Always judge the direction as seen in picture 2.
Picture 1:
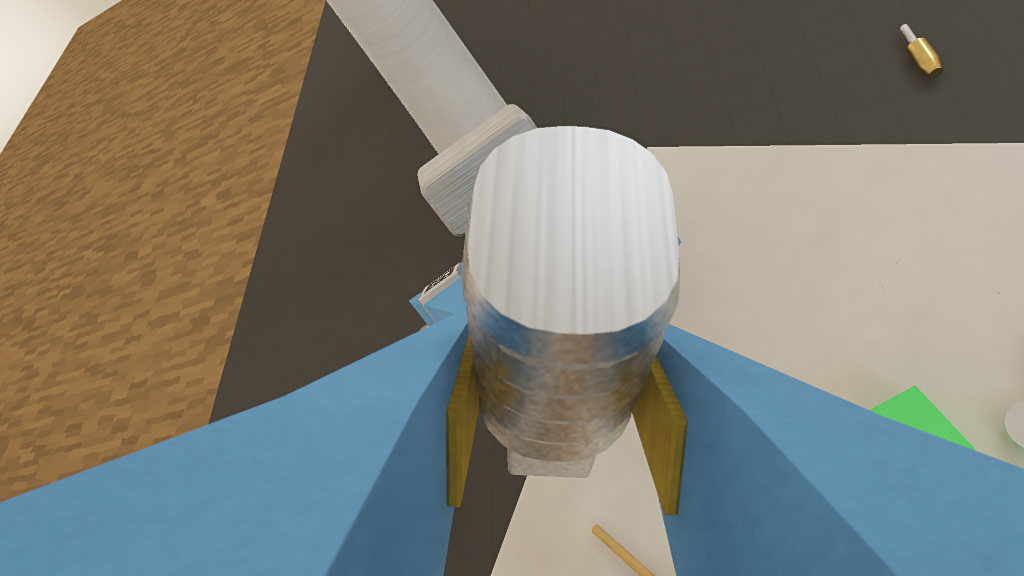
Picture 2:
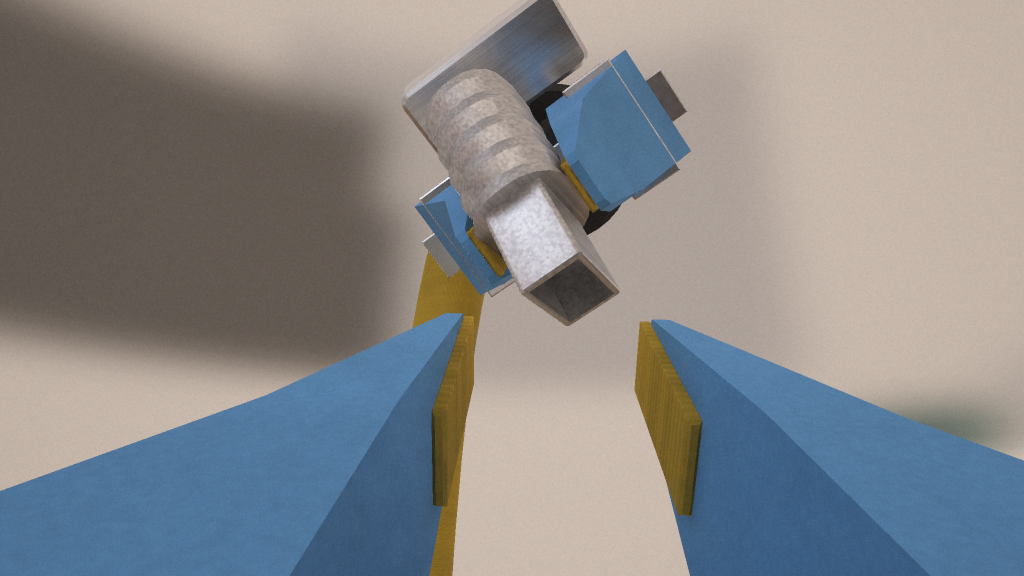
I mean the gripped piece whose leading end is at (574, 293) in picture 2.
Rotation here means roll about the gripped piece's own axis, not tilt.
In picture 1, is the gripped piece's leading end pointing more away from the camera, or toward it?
away
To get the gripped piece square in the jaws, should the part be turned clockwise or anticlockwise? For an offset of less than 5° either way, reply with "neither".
neither
